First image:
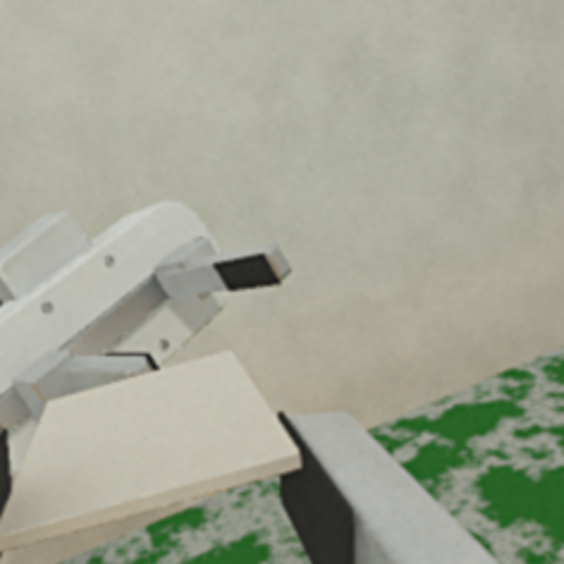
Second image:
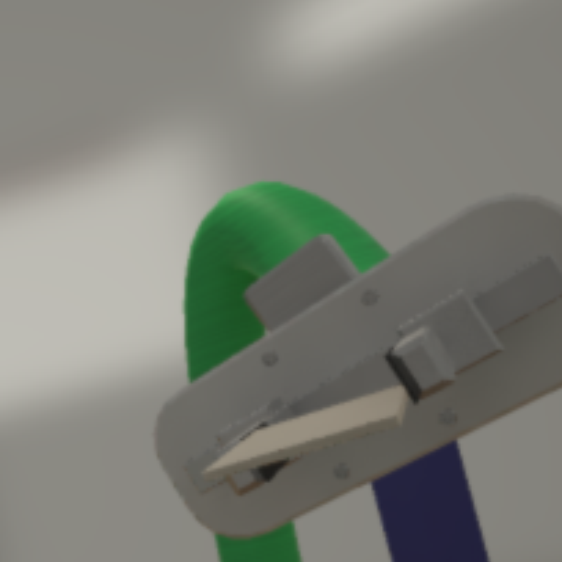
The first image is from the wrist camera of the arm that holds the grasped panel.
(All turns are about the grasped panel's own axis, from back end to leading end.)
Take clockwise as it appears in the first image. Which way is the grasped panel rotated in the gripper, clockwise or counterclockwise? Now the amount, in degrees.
counterclockwise, 13°
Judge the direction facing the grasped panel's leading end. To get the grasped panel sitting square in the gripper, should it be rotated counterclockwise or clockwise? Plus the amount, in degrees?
counterclockwise, 13°
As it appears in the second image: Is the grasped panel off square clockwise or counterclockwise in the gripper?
clockwise
